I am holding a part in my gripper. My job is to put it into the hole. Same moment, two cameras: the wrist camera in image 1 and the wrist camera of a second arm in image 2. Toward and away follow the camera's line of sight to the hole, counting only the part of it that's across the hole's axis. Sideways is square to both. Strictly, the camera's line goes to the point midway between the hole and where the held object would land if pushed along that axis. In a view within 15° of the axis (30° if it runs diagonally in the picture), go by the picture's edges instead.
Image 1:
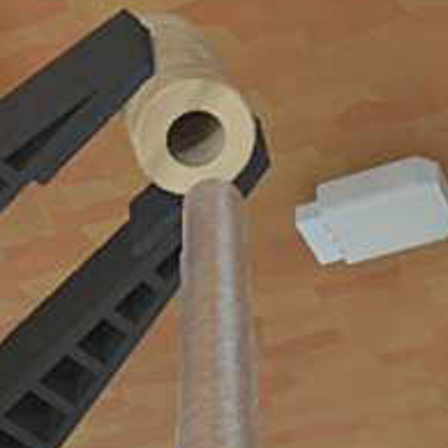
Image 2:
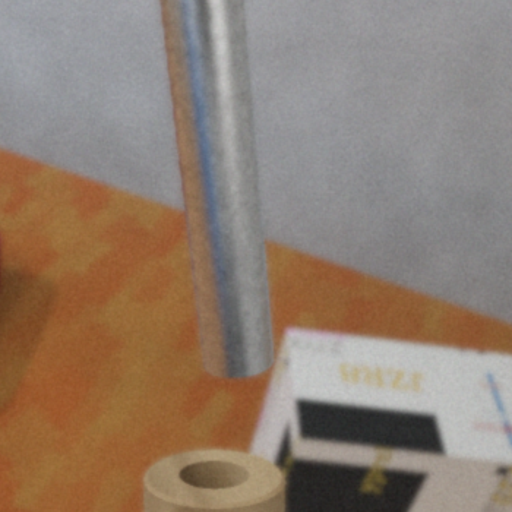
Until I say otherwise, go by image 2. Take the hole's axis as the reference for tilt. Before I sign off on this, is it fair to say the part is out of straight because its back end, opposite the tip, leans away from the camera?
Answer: No
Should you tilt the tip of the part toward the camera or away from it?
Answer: toward
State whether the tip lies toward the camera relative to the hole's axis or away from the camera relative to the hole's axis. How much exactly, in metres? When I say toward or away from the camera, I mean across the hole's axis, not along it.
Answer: 0.0025 m toward
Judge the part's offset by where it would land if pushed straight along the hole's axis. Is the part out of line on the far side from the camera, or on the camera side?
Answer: On the camera side, 2.5 mm.
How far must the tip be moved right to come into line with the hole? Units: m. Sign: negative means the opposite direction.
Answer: -0.0025
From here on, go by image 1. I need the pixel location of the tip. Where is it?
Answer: (213,206)
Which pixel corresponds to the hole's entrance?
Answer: (195,139)
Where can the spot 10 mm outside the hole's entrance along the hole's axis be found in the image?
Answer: (210,167)
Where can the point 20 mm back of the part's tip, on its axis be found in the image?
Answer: (215,283)
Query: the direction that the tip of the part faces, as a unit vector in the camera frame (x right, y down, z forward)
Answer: [0.03, -0.46, 0.89]
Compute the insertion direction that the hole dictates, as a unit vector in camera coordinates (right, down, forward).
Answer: [-0.14, -0.44, 0.89]
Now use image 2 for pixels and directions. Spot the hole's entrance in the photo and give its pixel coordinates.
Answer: (213,474)
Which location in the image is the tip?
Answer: (238,362)
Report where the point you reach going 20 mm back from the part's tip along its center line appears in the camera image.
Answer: (218,164)
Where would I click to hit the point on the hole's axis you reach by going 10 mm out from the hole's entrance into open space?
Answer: (214,386)
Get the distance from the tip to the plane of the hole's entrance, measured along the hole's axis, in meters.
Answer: 0.0134
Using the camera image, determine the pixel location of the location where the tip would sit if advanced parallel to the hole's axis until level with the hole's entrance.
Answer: (237,484)
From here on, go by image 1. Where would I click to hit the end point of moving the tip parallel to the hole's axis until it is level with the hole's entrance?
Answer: (194,165)
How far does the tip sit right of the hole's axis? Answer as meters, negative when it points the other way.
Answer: -0.0016
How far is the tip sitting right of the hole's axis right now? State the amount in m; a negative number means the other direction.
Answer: -0.0016
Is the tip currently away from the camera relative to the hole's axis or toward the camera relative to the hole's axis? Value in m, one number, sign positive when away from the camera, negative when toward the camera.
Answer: 0.0032
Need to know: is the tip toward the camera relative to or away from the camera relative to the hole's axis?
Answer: Away
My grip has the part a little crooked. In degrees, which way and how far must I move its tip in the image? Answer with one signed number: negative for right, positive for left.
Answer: 9°
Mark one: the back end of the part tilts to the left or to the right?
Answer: left
